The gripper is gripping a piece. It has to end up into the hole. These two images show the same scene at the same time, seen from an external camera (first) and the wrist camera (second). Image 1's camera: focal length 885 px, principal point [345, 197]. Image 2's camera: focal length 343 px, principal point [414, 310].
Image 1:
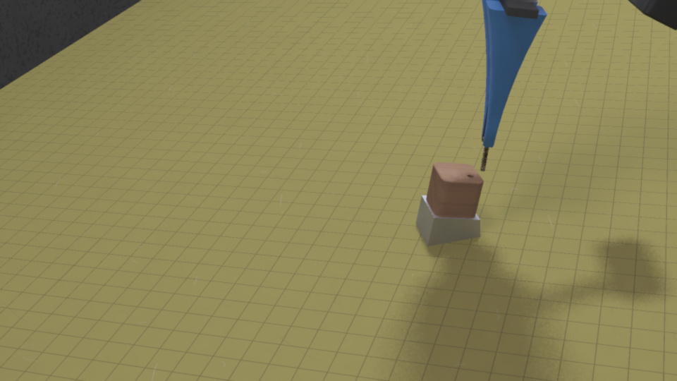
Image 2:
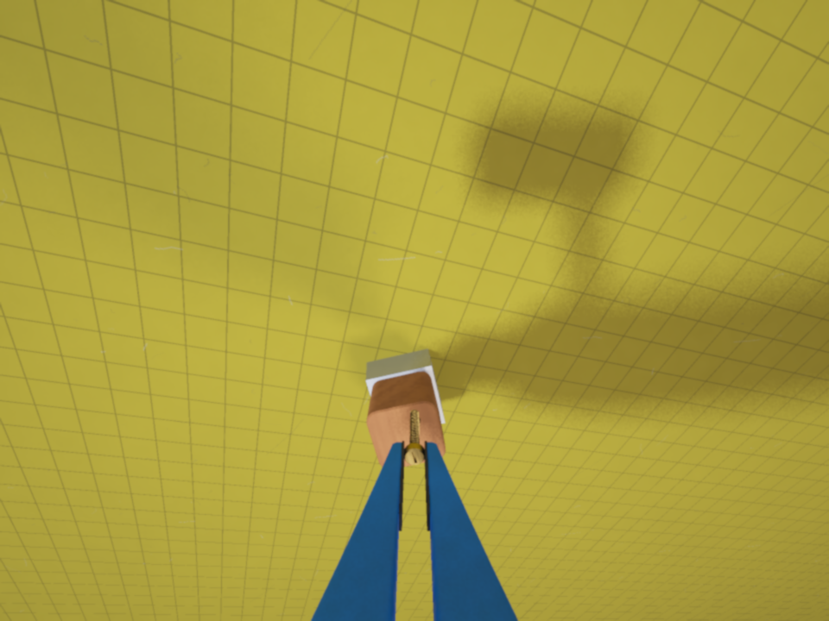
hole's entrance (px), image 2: [415, 420]

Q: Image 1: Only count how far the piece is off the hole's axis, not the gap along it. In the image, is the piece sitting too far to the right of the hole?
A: Yes

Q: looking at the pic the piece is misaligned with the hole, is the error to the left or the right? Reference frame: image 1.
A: to the right

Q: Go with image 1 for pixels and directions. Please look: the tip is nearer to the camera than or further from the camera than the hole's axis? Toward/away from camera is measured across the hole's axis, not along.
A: further
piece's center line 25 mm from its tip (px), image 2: [414, 454]
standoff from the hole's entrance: 6 mm
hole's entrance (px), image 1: [470, 176]
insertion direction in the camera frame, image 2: [-0.03, -0.29, 0.96]
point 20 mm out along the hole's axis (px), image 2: [417, 450]
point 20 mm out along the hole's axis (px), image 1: [476, 152]

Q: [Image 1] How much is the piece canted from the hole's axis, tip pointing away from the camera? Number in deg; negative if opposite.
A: -1.2

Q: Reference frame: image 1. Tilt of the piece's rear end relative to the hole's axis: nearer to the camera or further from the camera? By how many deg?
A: further, 1.2 degrees
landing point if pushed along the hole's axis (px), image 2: [414, 405]

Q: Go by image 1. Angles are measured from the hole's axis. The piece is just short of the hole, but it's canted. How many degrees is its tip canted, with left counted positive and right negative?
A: -3.1°

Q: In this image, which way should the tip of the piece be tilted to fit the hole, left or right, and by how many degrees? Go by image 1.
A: Left, 3.1 degrees
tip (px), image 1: [482, 170]
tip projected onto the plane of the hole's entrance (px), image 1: [480, 177]
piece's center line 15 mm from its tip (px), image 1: [485, 152]
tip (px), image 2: [414, 413]
